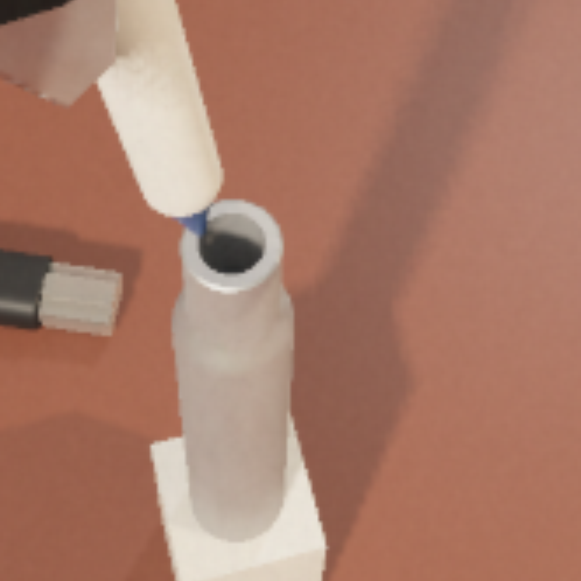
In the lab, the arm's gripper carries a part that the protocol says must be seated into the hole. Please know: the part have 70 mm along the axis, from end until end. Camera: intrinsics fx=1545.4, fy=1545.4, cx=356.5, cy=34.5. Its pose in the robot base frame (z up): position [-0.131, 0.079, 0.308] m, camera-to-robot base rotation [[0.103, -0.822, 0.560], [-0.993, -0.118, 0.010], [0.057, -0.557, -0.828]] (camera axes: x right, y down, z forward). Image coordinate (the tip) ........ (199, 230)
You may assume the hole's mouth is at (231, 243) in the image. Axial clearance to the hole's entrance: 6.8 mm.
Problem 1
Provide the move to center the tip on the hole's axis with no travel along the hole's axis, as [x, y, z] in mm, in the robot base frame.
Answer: [2.1, -3.4, 0.0]

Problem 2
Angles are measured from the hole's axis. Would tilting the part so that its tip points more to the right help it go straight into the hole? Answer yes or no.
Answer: no

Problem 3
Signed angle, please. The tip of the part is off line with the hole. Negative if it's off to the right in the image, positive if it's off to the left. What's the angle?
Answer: -5°

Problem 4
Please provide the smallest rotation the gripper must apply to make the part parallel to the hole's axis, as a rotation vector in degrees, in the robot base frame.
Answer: [4, 7, 0]

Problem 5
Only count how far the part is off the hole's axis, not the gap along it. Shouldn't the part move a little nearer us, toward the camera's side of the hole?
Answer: No

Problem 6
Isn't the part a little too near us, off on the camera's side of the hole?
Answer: Yes

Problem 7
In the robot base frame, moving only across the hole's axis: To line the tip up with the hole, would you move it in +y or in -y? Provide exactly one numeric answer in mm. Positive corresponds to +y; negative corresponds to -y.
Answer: -3

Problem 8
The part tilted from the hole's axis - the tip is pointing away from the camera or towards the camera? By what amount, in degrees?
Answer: 7° away

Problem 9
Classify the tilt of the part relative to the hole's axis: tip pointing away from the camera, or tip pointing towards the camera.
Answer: Away
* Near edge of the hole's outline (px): (233, 274)
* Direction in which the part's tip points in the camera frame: [0.03, 0.45, 0.89]
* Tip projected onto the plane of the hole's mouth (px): (200, 255)
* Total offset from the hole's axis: 4 mm
